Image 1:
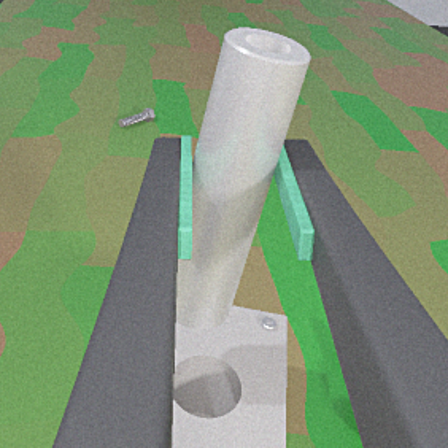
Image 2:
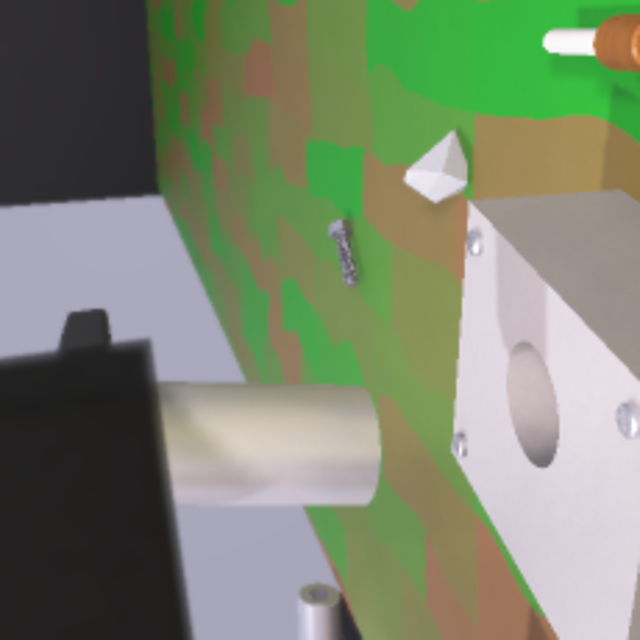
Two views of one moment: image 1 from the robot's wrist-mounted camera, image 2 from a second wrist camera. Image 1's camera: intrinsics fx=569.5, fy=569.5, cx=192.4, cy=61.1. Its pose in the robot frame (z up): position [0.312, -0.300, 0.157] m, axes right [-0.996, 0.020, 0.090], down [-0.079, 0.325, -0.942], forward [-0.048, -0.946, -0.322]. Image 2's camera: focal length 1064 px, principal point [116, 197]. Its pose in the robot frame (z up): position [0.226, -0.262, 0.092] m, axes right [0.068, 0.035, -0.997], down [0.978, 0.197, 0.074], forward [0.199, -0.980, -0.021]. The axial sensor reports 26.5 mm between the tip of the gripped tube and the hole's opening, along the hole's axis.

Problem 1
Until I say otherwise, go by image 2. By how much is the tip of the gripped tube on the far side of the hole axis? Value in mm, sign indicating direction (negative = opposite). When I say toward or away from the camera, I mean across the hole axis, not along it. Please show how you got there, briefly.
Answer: Image 2: tip at [360, 444], hole at [531, 403]
Image 1: tip at [195, 299], hole at [205, 384]
Let g be the gap along the axis, d the offset away from image 2's camera, and s the offset downward in image 2
s ≈ 4.1 mm
In image 2 it looks 25.9 mm out along the axis: 0.93 g + 0.36 d = 25.9
In image 1 it looks -5.4 mm across the axis (right is positive): -0.55 d - 0.83 s = -5.4
Solving: g = 26.4 mm, d = 3.6 mm
So: 3.6
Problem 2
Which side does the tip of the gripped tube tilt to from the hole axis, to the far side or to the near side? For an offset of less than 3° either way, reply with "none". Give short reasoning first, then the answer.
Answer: If it were straight, the gripped tube would be seen about 77° from end-on
It's seen about 71° from end-on
Its rear end leans 77 - 71 = 6° to the near side, so its tip points to the far side
So: Far side
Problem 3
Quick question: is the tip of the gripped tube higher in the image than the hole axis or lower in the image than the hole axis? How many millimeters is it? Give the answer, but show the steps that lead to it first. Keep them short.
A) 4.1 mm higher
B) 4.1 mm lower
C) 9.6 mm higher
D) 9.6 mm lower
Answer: Tip at [360, 444], hole at [531, 403]
Gap along the axis ≈ 26.5 mm
Pushed straight in, it lands at [527, 431]
Its miss has a component of 27.2 px toward the bottom of the picture
Scale that way ≈ 6.61 px/mm
Offset = 27.2 / 6.61 = 4.1 mm
So: B
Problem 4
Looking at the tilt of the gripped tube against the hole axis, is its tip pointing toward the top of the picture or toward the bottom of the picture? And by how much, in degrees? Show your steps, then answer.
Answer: Tip at [360, 444]
20 mm back along its center line: [234, 442]
If it were straight, that would be at [233, 454]
The difference has a component of 11.7 px toward the top of the picture
At about 6.62 px/mm, that's 11.7 / 6.62 = 1.8 mm
Its rear end leans asin(1.8 / 20) = 5° that way, so its tip points toward the bottom of the picture
So: 5° down
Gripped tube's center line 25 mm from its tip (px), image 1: [217, 220]
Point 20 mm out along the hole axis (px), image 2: [403, 413]
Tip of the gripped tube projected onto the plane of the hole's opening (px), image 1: [186, 379]
